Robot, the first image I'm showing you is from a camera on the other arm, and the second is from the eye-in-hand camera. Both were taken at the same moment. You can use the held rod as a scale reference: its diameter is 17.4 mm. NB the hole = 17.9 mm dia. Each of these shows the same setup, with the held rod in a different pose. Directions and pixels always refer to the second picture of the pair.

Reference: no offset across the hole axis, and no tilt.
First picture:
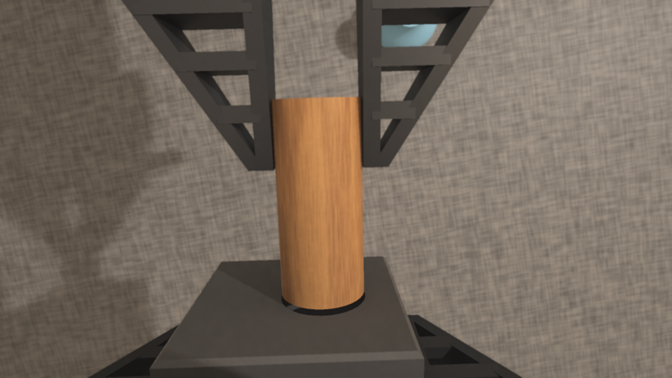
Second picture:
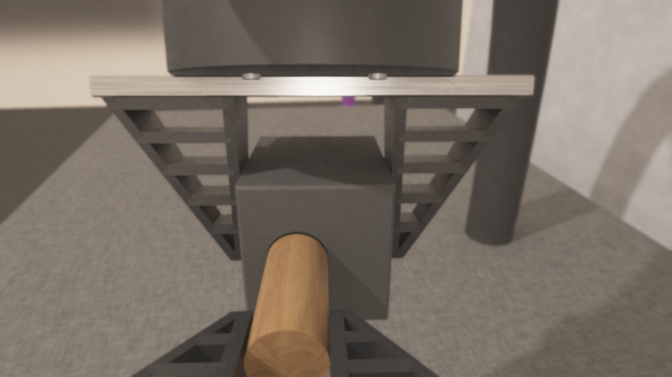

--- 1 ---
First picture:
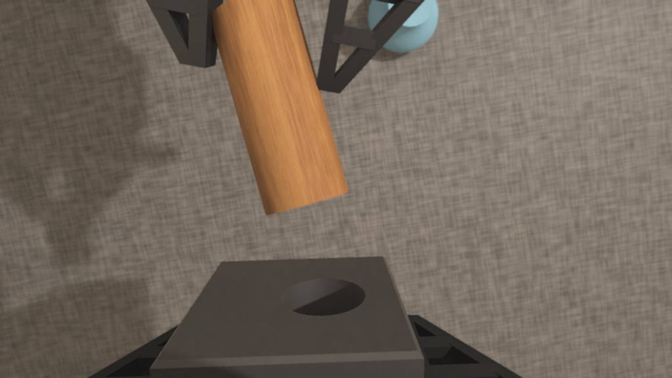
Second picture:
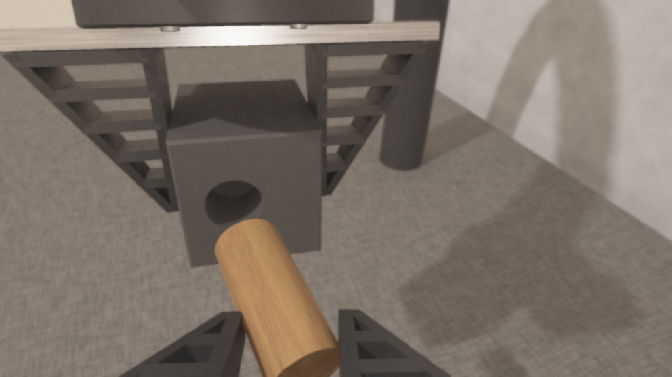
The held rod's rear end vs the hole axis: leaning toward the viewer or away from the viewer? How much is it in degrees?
Away, 11°
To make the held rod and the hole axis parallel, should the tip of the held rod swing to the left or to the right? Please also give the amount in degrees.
Right, 14°
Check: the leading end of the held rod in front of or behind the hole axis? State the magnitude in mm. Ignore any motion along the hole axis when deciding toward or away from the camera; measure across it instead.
In front, 0.5 mm
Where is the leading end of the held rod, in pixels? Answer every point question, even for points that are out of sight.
(246, 242)
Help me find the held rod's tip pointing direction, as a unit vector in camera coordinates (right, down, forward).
[-0.46, -0.61, 0.64]

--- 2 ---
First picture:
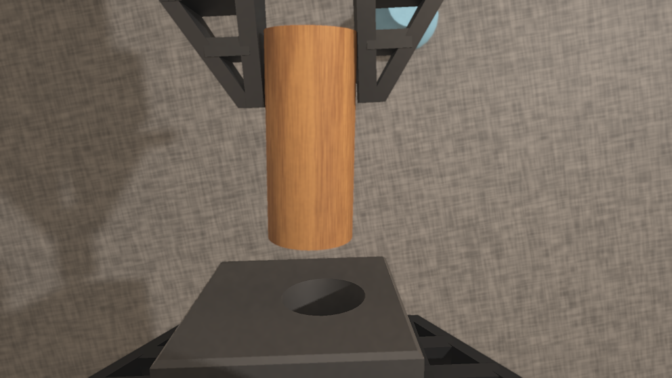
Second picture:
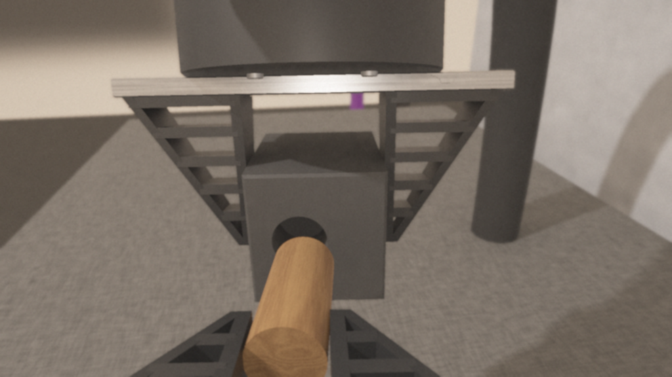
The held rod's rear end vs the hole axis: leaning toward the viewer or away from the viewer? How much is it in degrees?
Toward, 1°
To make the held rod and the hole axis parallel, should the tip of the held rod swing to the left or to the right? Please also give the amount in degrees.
Left, 3°
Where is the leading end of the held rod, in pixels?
(304, 263)
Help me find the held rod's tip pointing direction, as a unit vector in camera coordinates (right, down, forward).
[0.03, -0.33, 0.94]

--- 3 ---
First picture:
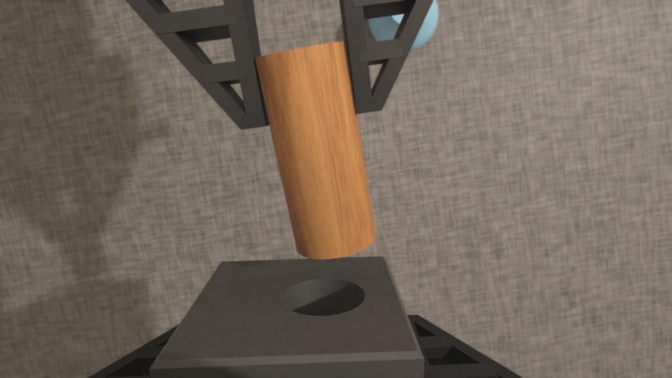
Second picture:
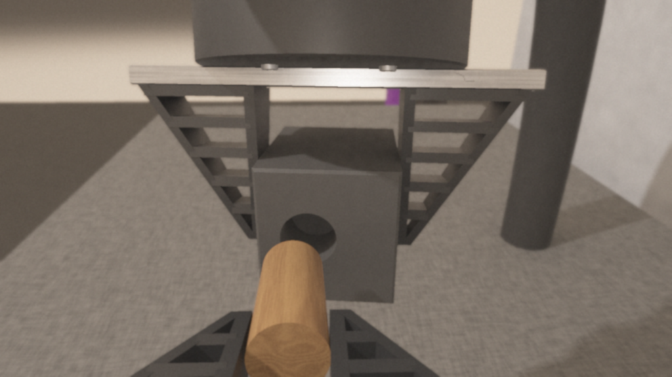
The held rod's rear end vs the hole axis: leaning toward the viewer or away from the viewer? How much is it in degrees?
Toward, 7°
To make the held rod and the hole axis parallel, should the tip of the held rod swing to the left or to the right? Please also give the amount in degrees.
Right, 7°
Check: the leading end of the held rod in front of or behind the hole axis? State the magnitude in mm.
Behind, 4.4 mm
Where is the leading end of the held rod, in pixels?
(292, 268)
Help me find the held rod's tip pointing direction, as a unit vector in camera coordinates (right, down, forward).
[-0.07, -0.29, 0.95]

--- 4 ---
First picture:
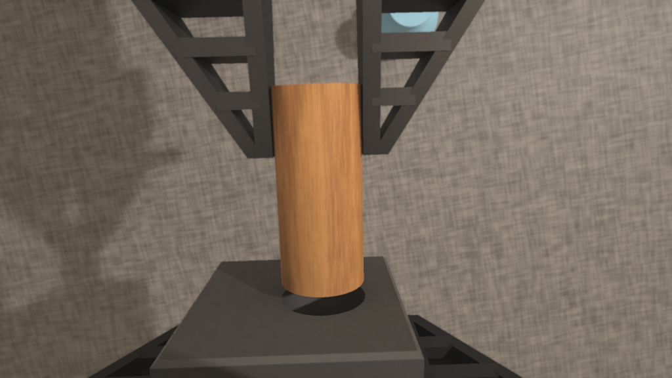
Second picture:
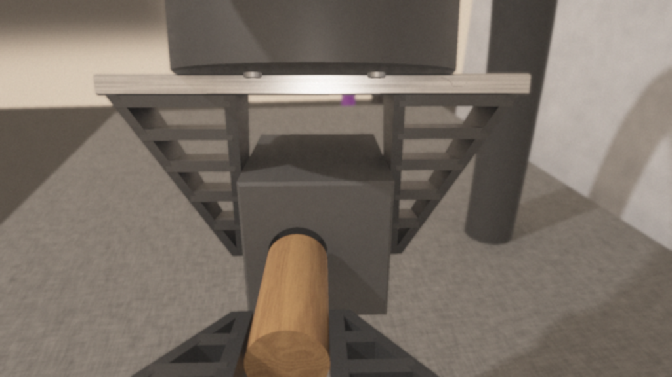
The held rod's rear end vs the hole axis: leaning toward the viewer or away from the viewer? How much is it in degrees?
0°
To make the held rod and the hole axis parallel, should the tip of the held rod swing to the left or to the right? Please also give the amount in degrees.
0°
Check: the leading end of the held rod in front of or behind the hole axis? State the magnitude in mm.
Behind, 0.2 mm
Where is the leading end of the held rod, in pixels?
(297, 260)
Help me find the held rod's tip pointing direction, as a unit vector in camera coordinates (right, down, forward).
[-0.03, -0.37, 0.93]

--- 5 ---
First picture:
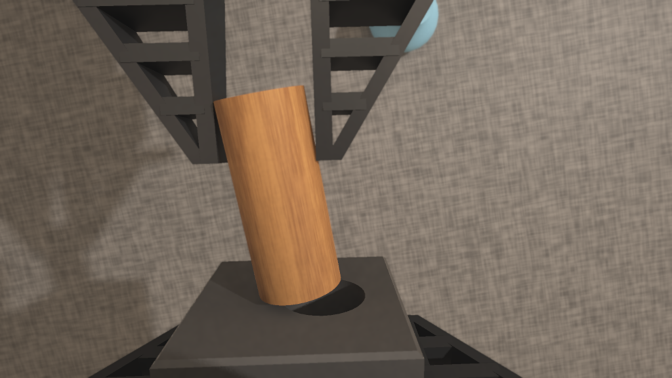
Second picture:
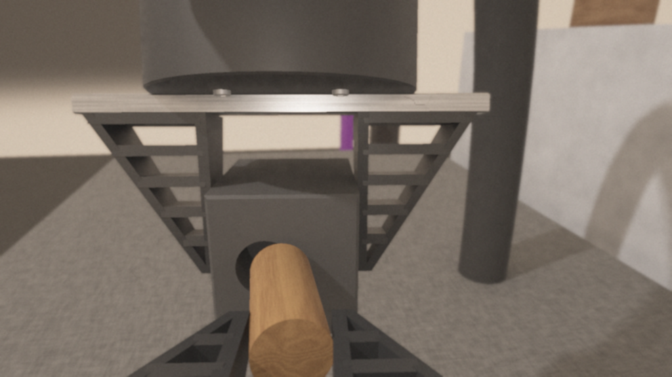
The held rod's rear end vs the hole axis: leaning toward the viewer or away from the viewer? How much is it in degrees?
Toward, 3°
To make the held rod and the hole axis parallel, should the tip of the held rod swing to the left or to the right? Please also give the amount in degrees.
Right, 8°
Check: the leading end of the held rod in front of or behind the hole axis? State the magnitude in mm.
In front, 1.7 mm
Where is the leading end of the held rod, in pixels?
(280, 271)
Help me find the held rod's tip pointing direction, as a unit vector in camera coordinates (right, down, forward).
[-0.18, -0.25, 0.95]
